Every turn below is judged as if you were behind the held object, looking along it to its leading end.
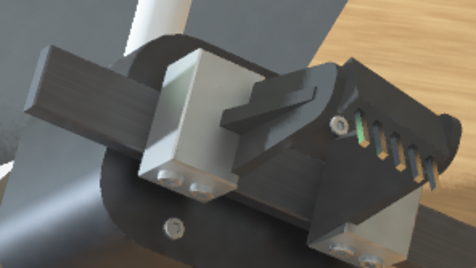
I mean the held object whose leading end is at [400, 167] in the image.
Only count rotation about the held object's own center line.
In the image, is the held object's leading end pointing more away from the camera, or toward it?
Toward
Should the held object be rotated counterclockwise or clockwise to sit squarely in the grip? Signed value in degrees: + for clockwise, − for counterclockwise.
10
